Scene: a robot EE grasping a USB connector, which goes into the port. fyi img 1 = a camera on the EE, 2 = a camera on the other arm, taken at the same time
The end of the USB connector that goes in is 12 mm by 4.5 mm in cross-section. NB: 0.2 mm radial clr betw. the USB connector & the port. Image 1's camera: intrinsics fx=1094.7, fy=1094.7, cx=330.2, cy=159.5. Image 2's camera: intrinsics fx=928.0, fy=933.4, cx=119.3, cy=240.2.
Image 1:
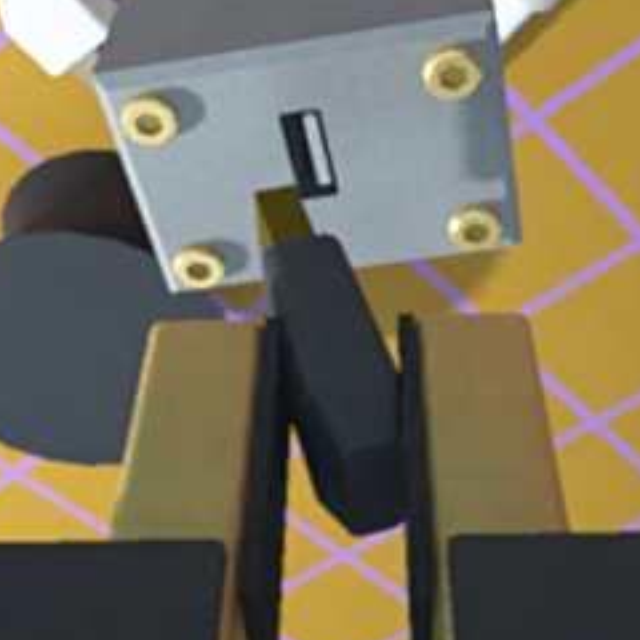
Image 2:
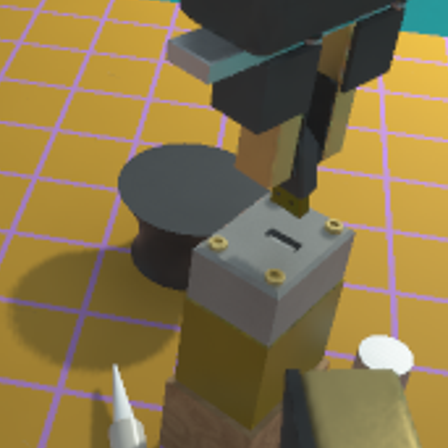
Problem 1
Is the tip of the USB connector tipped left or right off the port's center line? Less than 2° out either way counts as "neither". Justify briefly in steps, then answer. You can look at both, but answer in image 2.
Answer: Tip at [289, 205]
10 mm back along its center line: [289, 185]
If it were straight, that would be at [295, 180]
The difference has a component of 4.2 px left
At about 3.3 px/mm, that's 4.2 / 3.3 = 1.3 mm
Its tail end leans asin(1.3 / 10) = 7° that way, so its tip points right
So: right
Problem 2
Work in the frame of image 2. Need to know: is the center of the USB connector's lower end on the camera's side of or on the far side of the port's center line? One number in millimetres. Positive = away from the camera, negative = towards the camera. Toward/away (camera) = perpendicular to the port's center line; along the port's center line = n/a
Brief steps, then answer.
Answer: Image 2: tip at [289, 205], port at [283, 239]
Image 1: tip at [278, 232], port at [309, 155]
Let g be the gap along the axis, d the offset away from image 2's camera, and s the offset to the right in image 2
s ≈ -0.2 mm
In image 2 it looks 10.8 mm out along the axis: 0.78 g + 0.63 d = 10.8
In image 1 it looks -2.9 mm across the axis (right is positive): -0.76 d - 0.65 s = -2.9
Solving: g = 10.6 mm, d = 4.0 mm
So: 4.0
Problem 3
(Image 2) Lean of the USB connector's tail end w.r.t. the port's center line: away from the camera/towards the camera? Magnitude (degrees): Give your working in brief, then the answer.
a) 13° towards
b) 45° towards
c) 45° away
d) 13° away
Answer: If it were straight, the USB connector would be seen about 53° from end-on
It's seen about 40° from end-on
Its tail end leans 53 - 40 = 13° towards the camera, so its tip points away from the camera
So: a
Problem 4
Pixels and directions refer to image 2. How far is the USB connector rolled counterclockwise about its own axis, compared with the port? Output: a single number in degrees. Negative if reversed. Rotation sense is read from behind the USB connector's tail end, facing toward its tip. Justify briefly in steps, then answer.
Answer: Across its tip, its midline runs from [275, 196] to [304, 216]
Matched to the port, that would run from [274, 197] to [305, 214]
So it's rolled about 8° clockwise
So: -8
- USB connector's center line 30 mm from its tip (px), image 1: [354, 434]
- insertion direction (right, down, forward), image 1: [0.01, -0.58, 0.82]
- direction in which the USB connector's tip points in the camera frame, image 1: [-0.26, -0.52, 0.82]
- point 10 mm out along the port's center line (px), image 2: [288, 215]
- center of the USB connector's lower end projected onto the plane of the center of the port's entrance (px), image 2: [284, 232]
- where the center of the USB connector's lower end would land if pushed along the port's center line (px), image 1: [283, 173]
